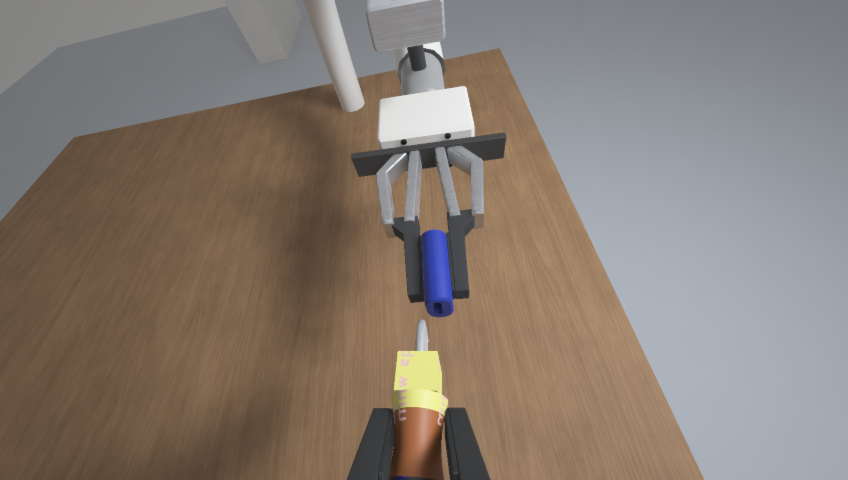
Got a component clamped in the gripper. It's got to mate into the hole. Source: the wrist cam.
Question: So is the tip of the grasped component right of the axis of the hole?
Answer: No

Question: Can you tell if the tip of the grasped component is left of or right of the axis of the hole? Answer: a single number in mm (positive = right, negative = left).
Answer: -9.0

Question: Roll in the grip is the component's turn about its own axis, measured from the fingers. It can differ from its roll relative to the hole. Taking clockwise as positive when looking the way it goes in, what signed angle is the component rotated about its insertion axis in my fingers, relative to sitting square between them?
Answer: -6°

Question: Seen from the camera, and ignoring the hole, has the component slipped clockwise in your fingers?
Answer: No

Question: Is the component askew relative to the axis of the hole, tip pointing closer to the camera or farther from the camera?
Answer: Farther

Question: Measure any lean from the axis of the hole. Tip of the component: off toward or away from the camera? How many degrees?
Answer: Away, 10°

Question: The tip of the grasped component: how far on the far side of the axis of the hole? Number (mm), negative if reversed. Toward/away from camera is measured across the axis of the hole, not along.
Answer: 0.2

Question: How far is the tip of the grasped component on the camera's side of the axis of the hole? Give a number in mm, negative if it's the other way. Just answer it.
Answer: -0.2

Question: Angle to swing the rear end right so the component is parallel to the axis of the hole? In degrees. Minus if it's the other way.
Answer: 4

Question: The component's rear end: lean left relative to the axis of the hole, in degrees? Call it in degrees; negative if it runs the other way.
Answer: 4

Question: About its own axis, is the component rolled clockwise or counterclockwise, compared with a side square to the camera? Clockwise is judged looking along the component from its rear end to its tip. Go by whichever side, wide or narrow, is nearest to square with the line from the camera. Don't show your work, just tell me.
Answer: Counterclockwise
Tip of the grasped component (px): (422, 325)
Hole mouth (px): (437, 308)
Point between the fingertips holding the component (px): (419, 421)
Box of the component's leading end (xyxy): [418, 319, 426, 330]
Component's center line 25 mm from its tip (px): (420, 371)
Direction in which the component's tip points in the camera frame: [0.06, -0.74, 0.67]
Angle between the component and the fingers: 48°
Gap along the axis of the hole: 9.2 mm
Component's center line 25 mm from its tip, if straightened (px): (425, 373)
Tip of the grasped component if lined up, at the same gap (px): (439, 324)
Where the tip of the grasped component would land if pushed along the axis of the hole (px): (422, 309)
